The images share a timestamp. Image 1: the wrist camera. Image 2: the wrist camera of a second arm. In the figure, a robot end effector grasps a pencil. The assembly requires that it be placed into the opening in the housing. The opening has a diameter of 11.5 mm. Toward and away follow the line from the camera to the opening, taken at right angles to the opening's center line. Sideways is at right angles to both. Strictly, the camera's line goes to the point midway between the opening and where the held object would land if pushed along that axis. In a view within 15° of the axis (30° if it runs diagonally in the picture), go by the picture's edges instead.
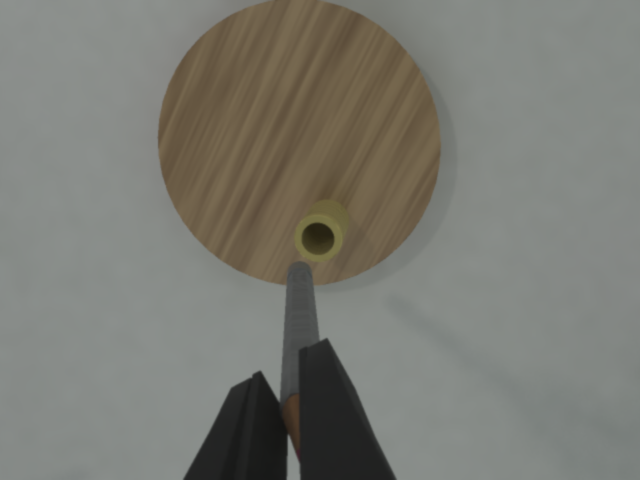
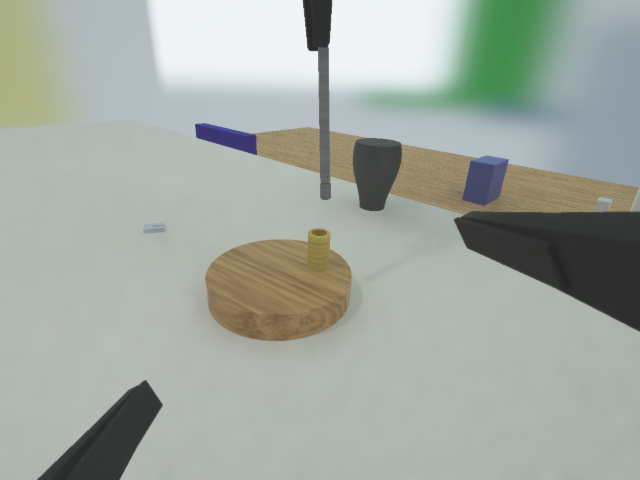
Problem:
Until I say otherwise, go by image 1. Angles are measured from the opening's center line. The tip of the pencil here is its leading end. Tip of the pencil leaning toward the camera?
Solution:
No
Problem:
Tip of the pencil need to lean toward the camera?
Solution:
Yes
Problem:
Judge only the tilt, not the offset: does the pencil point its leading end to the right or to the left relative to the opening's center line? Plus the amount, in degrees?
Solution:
left, 6°
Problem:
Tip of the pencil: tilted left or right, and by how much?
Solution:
Left by 6°
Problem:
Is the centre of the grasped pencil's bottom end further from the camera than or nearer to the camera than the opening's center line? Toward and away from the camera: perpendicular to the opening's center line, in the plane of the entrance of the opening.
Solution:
further
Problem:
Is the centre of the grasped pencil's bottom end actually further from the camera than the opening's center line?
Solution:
yes
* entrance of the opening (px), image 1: (317, 238)
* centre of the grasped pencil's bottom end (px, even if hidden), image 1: (299, 272)
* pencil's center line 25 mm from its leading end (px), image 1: (300, 292)
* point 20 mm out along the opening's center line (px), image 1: (309, 254)
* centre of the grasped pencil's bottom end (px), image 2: (325, 199)
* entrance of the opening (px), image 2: (319, 232)
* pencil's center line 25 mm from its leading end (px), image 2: (325, 162)
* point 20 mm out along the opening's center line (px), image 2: (320, 207)
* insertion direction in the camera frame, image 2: [-0.04, 0.91, 0.42]
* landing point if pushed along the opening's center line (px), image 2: (323, 234)
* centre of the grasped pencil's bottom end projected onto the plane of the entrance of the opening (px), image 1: (312, 249)
